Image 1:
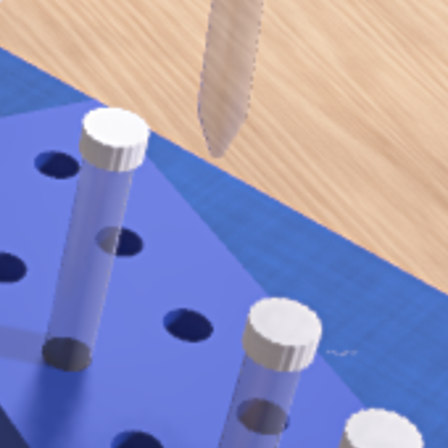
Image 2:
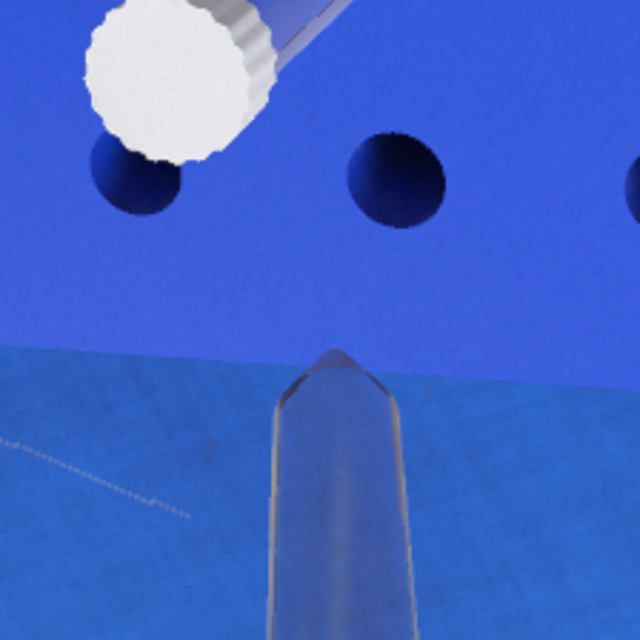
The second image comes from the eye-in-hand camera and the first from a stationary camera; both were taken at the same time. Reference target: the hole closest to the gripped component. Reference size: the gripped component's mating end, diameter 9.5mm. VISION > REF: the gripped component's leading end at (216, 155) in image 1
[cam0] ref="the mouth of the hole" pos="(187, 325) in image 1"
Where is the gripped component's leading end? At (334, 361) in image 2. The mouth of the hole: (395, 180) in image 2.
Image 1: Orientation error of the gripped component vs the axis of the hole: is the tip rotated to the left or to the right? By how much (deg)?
right, 6 degrees
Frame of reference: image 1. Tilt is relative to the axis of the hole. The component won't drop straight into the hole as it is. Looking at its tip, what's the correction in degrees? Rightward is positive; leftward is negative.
-6°
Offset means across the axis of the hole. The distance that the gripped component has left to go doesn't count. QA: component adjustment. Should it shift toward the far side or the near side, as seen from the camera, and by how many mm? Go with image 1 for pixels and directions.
Near side, 4.3 mm
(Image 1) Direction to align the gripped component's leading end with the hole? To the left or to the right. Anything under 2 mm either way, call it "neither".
right
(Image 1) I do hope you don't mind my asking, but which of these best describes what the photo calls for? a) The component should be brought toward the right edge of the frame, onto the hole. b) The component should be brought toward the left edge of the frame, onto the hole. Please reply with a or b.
a
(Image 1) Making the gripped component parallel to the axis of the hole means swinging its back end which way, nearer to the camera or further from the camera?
nearer
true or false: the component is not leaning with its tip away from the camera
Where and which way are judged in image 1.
true
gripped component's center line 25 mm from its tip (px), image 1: (233, 28)
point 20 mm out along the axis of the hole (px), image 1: (208, 248)
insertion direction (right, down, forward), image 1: [-0.09, 0.77, 0.64]
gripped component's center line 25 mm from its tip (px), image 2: (340, 561)
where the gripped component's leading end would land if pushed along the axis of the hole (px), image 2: (446, 188)
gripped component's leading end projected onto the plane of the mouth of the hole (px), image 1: (177, 308)
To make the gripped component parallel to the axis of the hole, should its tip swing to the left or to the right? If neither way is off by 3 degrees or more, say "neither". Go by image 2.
right
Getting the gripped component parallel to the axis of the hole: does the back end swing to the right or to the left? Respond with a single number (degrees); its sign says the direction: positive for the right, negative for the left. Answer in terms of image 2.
-17
